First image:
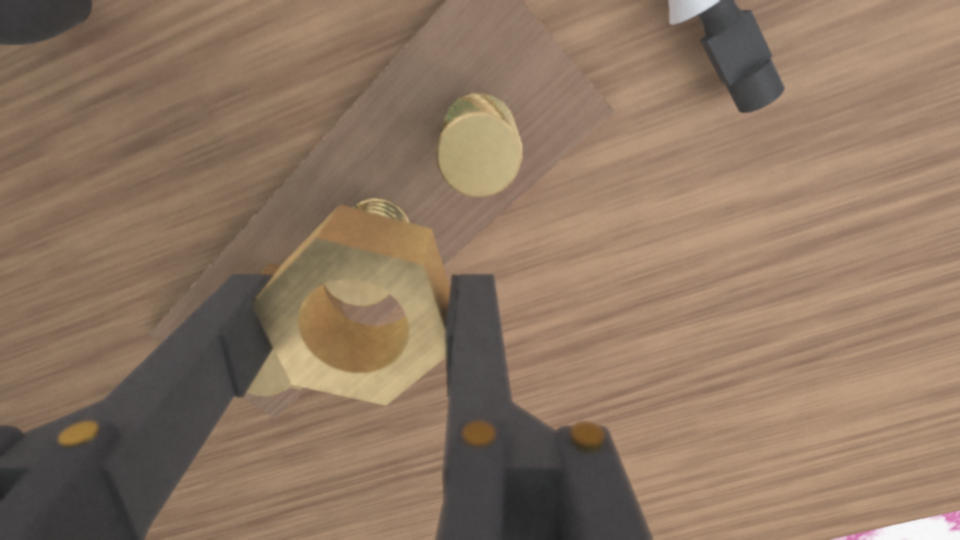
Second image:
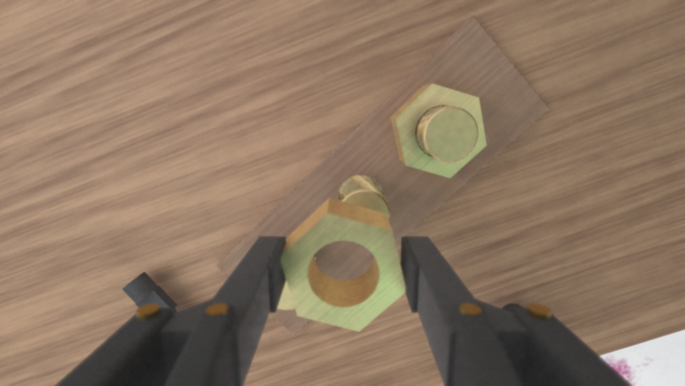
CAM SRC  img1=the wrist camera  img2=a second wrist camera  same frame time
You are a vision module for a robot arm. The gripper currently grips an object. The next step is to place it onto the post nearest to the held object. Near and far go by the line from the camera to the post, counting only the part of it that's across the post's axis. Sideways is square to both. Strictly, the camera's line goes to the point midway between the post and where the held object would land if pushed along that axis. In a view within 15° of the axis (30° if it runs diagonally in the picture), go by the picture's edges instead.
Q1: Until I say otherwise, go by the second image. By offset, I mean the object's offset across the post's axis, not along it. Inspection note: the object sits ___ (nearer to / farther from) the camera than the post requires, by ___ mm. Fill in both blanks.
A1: Farther from, 7.1 mm

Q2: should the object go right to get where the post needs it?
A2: yes

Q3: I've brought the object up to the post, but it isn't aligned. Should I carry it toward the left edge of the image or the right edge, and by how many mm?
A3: The right edge, 9.6 mm

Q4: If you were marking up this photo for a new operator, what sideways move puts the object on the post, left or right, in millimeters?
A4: Right, 9.6 mm
